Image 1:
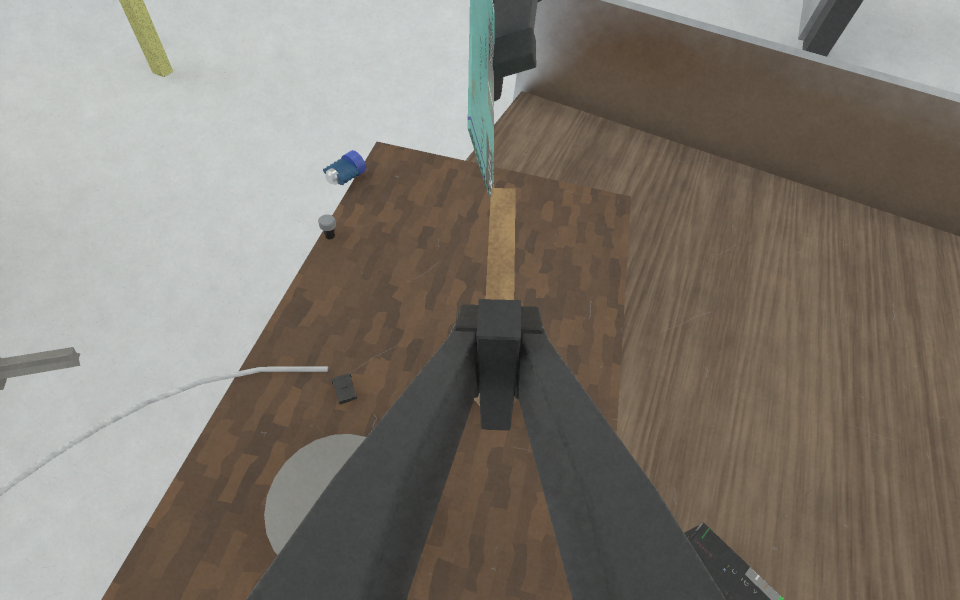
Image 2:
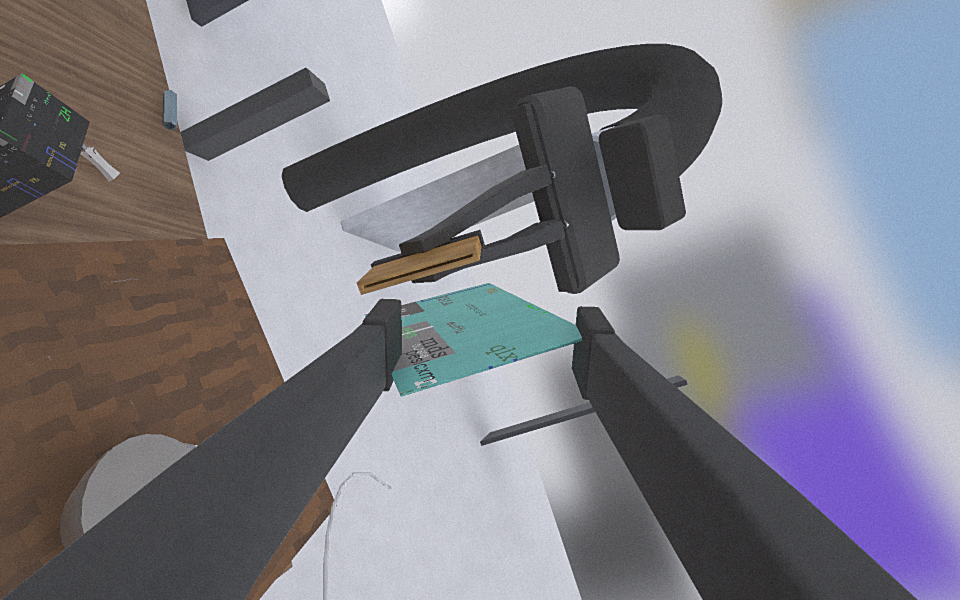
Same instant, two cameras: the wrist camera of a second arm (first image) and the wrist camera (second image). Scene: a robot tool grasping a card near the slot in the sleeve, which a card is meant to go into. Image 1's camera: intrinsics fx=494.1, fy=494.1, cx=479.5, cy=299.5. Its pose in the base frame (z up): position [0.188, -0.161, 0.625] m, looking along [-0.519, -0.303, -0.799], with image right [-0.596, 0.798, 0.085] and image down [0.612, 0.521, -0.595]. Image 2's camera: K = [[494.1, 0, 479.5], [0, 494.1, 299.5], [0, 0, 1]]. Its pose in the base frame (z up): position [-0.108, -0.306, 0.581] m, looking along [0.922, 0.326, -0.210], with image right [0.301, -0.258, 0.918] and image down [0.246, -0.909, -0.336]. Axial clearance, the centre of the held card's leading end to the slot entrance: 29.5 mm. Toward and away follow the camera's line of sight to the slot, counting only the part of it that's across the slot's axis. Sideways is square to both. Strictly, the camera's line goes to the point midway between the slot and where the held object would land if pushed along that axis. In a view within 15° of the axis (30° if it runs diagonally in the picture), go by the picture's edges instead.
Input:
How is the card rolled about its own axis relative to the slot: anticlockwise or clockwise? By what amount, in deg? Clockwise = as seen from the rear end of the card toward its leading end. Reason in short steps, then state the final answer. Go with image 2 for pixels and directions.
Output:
Across its leading end, its midline runs from [368, 314] to [486, 284]
Matched to the slot, that would run from [370, 321] to [484, 277]
So it's rolled about 7° clockwise
Answer: 7° clockwise
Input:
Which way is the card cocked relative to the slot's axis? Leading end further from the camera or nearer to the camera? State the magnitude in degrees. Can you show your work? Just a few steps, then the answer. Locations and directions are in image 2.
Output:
Leading end at [429, 299]
50 mm back along its center line: [463, 328]
If it were straight, that would be at [409, 342]
The difference has a component of 34.3 px nearer to the camera
At about 2.92 px/mm, that's 34.3 / 2.92 = 11.7 mm
Its rear end leans asin(11.7 / 50) = 14° that way, so its leading end points further from the camera
Answer: 14° further
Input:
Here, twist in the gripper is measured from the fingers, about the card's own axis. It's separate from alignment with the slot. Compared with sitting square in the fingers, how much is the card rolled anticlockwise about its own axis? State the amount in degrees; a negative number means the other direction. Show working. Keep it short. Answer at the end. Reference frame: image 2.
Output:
Across its leading end, its midline runs from [368, 314] to [486, 284]
Square in the fingers, that would run from [366, 300] to [486, 297]
So it's rolled about 13° anticlockwise
Answer: +13
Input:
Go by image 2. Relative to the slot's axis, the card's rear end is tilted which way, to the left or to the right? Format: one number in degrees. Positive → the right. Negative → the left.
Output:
+15
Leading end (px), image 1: [482, 172]
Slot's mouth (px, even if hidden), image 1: [501, 257]
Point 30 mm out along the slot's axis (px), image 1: [503, 187]
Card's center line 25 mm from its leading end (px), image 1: [483, 105]
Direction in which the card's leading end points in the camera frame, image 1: [-0.01, 0.98, -0.20]
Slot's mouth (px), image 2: [417, 271]
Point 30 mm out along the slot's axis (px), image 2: [406, 288]
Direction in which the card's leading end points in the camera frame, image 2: [-0.32, -0.20, 0.93]
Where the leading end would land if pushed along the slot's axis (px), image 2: [436, 281]
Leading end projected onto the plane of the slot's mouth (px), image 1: [478, 241]
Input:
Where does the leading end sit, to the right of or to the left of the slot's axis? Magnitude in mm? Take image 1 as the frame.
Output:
7.4 mm left
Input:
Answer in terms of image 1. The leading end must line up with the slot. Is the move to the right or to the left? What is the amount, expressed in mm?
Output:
7.4 mm right
